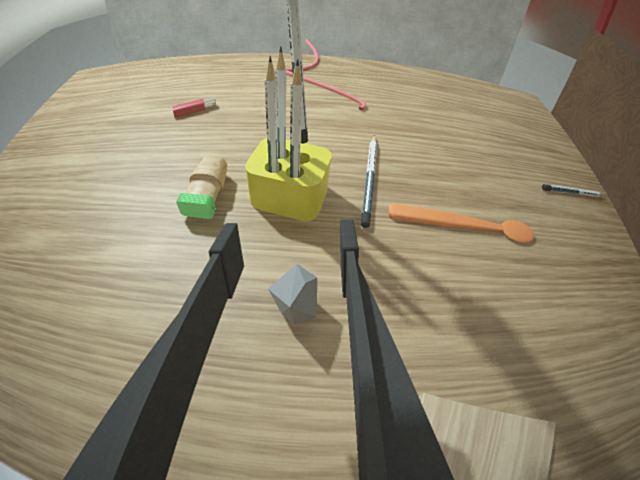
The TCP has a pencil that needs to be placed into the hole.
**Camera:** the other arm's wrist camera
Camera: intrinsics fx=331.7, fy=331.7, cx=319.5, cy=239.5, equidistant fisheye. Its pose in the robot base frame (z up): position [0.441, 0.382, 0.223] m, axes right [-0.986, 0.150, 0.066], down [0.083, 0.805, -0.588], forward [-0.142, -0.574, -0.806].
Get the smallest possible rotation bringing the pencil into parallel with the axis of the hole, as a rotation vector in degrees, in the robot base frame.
[-10, -5, 0]
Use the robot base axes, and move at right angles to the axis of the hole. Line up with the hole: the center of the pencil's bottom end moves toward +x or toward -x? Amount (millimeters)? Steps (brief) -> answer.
Move to the right ≈ -0.8 mm, along [-0.99, 0.14, 0.00]
Move away from the viewer ≈ -5.9 mm, along [-0.14, -0.99, 0.00]
x: -0.8 × -0.99 + -5.9 × -0.14 = 1.6 mm
Answer: 1.6 mm +x
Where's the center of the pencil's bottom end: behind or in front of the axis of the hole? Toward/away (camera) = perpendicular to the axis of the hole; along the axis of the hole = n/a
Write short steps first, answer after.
Lower end at (303, 142), hole at (301, 158)
Gap along the axis ≈ 12.4 mm
Pushed straight in, it lands at (303, 153)
Its miss has a component of 4.4 px away from the viewer
Scale that way ≈ 0.74 px/mm
Offset = 4.4 / 0.74 = 5.9 mm
Answer: Behind
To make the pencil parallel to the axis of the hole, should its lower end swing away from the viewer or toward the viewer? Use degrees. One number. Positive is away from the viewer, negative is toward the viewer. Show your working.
Lower end at (303, 142)
50 mm back along its center line: (298, 85)
If it were straight, that would be at (306, 89)
The difference has a component of 4.8 px away from the viewer
At about 0.6 px/mm, that's 4.8 / 0.6 = 8.0 mm
Its top leans asin(8.0 / 50) = 9° that way, so its lower end points toward the viewer
Answer: 9
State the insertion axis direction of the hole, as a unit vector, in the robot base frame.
[0.00, 0.00, -1.00]
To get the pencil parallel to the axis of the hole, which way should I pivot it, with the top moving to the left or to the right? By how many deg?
6° right
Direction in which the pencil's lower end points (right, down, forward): [0.05, 0.71, 0.70]
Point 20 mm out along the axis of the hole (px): (302, 139)
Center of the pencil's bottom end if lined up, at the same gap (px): (302, 146)
